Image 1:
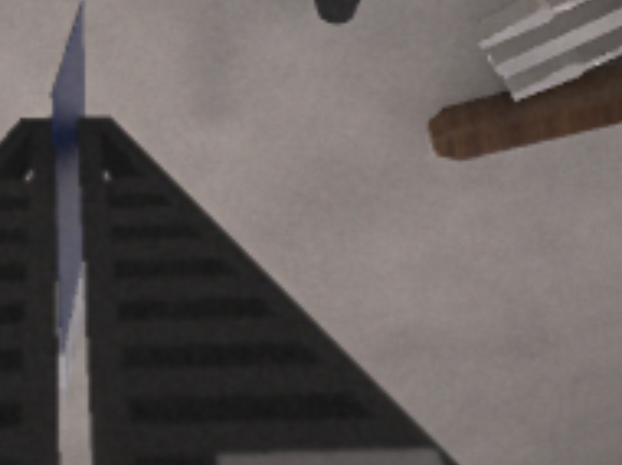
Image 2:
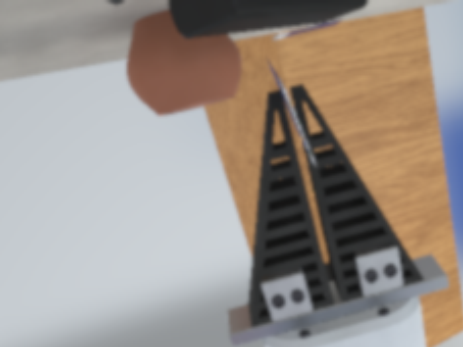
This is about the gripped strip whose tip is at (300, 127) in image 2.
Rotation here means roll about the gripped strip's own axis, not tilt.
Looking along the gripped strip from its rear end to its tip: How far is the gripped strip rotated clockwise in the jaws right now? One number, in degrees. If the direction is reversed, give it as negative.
11
